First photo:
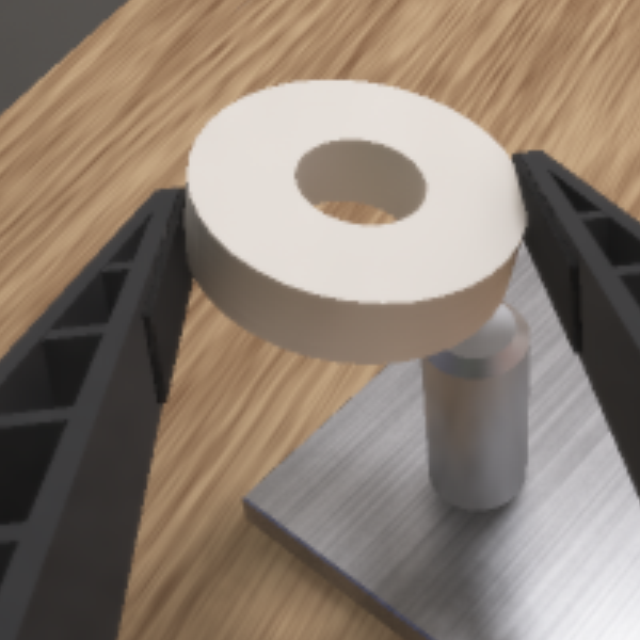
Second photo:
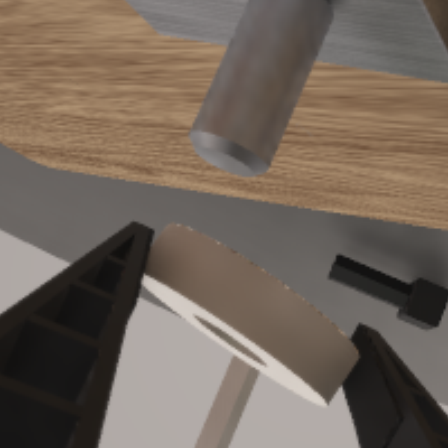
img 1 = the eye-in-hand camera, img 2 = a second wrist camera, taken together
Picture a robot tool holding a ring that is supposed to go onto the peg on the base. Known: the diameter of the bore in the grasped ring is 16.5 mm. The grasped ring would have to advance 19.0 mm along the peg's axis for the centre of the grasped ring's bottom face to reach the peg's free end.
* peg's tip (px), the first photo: (474, 326)
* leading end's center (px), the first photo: (350, 243)
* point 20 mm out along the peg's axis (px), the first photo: (472, 224)
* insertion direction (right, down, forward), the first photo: [0.02, 0.73, 0.68]
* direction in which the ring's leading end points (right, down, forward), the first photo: [-0.19, 0.75, 0.64]
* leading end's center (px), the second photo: (263, 293)
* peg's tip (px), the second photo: (224, 162)
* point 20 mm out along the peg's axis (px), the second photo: (180, 262)
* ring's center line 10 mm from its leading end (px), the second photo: (232, 337)
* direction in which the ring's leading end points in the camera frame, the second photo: [0.55, -0.81, 0.18]
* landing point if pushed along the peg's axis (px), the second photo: (302, 200)
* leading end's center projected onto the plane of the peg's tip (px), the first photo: (361, 339)

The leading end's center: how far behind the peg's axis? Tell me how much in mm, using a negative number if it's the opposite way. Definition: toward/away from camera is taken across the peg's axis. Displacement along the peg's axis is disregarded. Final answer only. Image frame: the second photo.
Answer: +2.2

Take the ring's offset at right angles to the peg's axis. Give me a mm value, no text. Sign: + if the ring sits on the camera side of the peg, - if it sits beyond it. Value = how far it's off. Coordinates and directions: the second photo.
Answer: -2.2

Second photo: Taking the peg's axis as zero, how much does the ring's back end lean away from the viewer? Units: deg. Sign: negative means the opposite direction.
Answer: -1

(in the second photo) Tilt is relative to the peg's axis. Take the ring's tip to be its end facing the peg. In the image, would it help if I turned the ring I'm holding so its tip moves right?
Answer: No

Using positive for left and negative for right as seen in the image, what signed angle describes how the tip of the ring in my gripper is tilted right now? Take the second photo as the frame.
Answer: -12°

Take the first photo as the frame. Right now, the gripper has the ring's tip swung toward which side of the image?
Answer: Left

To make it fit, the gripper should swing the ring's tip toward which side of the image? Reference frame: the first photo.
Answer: Right
